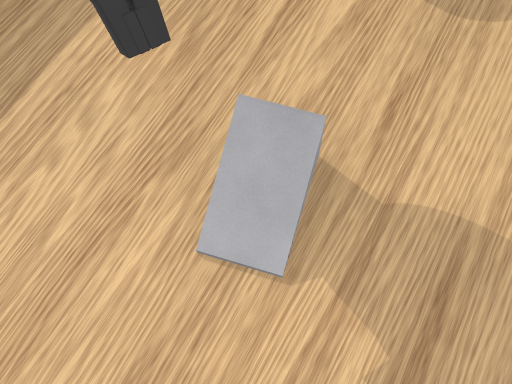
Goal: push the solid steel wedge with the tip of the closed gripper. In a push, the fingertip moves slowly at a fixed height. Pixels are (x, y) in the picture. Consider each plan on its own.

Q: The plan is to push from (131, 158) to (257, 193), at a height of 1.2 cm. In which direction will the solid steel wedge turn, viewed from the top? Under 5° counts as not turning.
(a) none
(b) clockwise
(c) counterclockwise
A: c

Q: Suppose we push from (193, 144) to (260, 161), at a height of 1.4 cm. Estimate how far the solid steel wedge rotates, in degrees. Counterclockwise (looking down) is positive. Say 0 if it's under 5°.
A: -23

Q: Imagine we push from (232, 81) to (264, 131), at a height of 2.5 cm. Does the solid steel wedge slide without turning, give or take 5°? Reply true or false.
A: true

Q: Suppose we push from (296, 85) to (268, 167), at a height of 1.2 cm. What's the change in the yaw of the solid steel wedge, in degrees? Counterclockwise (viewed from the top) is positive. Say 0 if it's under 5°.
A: 0

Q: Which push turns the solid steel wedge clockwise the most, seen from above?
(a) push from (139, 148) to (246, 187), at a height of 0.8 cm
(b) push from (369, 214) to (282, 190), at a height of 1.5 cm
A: (b)
